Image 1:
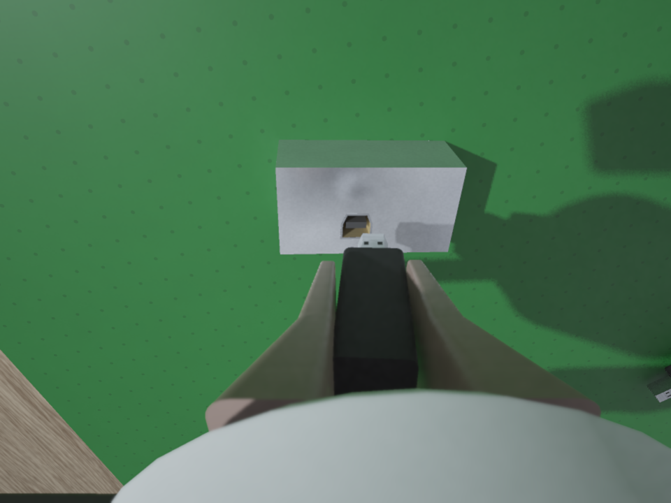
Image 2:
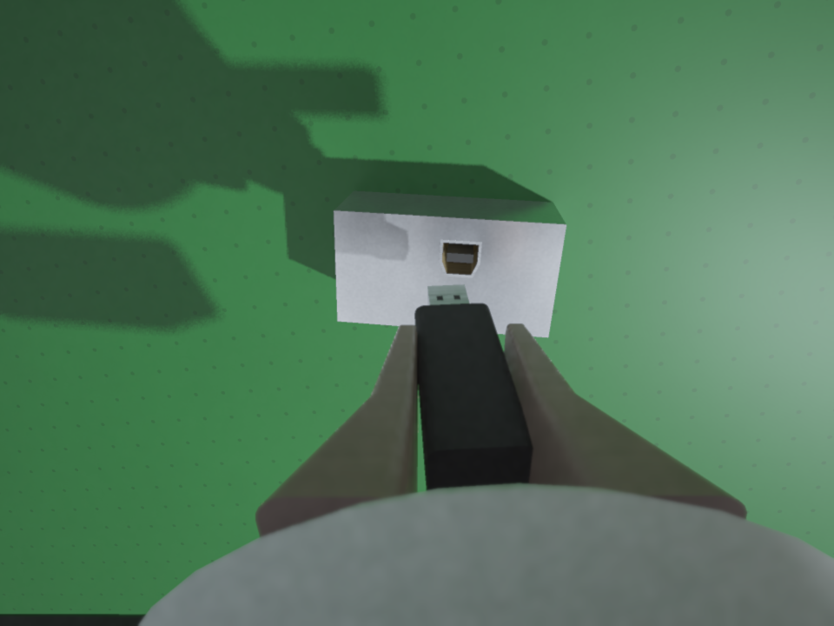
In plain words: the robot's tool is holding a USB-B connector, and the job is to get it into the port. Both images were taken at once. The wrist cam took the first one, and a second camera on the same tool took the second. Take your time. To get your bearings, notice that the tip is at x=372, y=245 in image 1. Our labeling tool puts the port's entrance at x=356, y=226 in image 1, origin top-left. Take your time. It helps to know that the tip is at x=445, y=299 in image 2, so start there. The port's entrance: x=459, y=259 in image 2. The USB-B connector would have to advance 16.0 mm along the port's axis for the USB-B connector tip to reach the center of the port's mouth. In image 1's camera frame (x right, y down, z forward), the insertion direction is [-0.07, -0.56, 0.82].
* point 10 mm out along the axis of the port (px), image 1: x=360, y=244
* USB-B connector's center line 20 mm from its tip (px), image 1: x=372, y=286
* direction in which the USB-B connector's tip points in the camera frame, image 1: [0.08, -0.48, 0.87]
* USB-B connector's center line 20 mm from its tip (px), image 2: x=456, y=353
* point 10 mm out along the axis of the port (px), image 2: x=458, y=273
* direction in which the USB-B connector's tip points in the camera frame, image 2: [-0.05, -0.51, 0.86]
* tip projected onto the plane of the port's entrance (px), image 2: x=449, y=273
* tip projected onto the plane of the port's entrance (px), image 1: x=365, y=215

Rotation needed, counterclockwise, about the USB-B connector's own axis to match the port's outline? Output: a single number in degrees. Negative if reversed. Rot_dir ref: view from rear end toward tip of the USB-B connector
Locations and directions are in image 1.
-3

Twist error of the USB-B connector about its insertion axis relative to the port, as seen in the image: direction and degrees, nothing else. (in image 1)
counterclockwise 3°

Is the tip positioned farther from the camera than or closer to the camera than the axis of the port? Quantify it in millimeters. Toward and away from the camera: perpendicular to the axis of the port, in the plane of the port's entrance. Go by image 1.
3 mm closer

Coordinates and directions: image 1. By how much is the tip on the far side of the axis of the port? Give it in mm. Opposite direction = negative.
-3

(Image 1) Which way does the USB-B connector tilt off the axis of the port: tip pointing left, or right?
right

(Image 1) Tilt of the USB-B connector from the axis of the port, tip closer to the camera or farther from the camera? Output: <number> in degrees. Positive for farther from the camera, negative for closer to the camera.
8

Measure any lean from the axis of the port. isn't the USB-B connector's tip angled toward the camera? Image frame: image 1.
no
